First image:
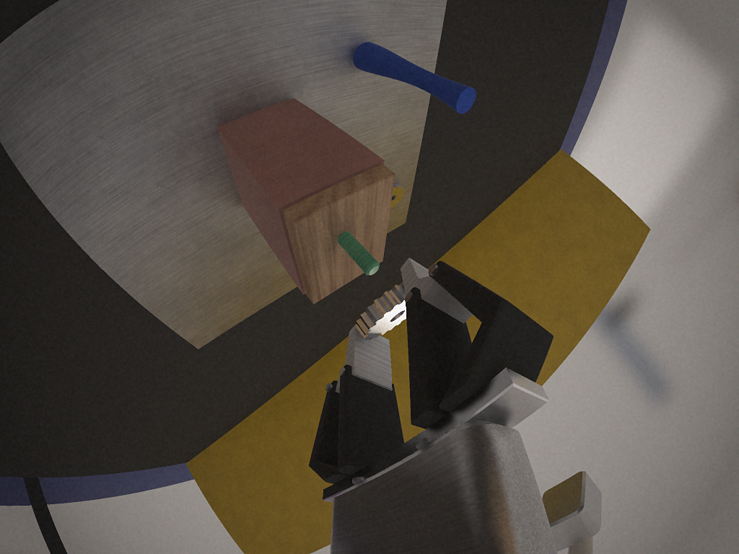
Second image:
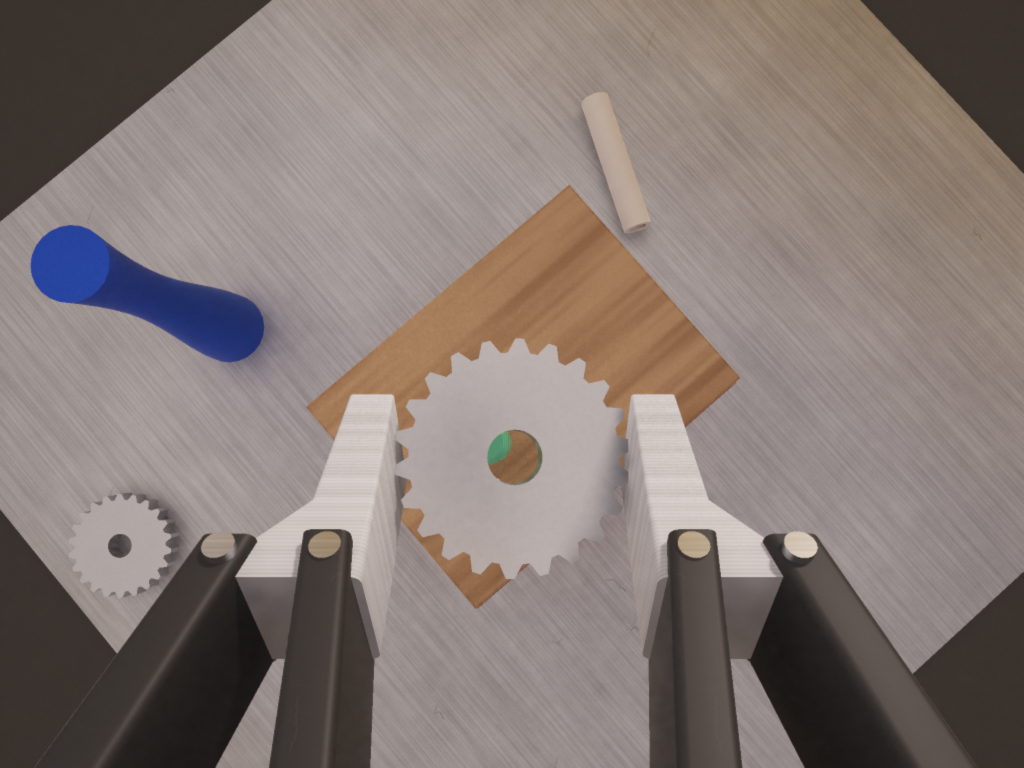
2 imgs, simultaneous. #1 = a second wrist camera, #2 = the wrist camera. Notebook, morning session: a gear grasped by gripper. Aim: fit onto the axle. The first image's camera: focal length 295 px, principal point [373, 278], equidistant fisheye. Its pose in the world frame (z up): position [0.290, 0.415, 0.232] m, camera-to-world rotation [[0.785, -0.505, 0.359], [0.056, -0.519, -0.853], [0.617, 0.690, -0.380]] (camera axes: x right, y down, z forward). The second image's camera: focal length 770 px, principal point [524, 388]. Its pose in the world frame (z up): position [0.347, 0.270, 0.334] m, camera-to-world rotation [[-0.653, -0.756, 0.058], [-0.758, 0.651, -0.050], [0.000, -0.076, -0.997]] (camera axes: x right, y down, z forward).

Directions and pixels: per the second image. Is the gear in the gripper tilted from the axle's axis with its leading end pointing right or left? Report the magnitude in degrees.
4° left
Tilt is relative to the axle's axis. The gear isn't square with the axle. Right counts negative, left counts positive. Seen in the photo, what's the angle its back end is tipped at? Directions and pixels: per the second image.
-4°
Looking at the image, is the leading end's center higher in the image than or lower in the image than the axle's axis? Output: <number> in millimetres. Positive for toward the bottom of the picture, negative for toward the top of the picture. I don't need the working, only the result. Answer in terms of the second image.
2.8
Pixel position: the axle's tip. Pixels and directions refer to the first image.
[374, 270]
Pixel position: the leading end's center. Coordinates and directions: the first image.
[388, 304]
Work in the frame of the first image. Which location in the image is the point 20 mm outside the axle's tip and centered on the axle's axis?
[396, 295]
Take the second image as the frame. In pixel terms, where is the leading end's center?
[512, 456]
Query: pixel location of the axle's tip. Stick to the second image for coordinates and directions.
[486, 442]
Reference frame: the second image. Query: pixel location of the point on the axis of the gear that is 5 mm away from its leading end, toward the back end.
[513, 457]
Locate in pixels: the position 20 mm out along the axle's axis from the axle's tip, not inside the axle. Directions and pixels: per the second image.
[481, 442]
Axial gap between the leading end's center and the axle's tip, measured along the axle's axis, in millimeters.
20.3 mm
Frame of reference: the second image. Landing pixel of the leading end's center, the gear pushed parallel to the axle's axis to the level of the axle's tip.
[513, 455]
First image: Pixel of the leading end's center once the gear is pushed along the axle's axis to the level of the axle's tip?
[365, 278]
